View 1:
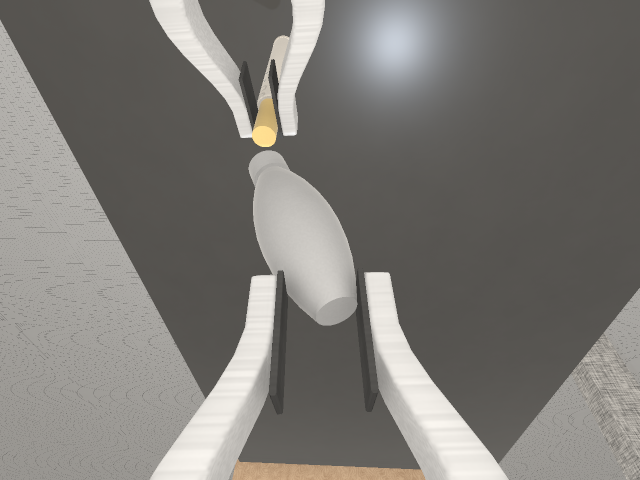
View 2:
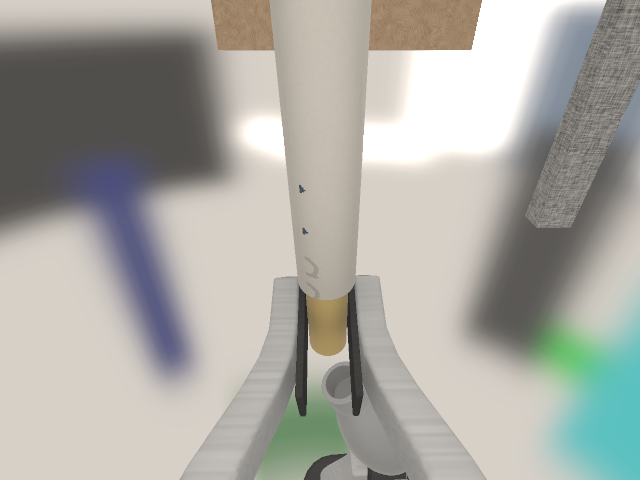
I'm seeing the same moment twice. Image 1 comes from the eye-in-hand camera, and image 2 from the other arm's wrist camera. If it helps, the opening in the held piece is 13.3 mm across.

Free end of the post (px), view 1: [264, 136]
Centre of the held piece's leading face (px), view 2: [341, 381]
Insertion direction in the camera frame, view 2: [-0.03, -0.75, -0.66]
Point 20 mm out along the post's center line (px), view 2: [328, 369]
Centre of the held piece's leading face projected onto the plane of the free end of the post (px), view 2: [342, 341]
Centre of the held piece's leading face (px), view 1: [267, 167]
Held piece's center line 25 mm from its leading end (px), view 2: [362, 409]
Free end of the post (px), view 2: [327, 339]
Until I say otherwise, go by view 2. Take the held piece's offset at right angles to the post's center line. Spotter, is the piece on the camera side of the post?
Yes
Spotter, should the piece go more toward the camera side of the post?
No
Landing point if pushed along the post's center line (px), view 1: [273, 134]
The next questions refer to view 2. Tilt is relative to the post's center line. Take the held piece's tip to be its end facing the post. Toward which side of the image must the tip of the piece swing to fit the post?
Right
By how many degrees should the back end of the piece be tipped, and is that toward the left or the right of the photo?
21.5°, toward the left.
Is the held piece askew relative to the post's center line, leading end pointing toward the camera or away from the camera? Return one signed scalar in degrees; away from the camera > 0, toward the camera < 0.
+1.0
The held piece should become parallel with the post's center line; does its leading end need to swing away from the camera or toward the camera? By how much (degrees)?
1.0 deg toward
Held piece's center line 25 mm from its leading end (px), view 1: [282, 198]
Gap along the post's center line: 27.6 mm
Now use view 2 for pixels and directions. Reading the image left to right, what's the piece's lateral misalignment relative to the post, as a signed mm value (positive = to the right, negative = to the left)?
+5.0 mm
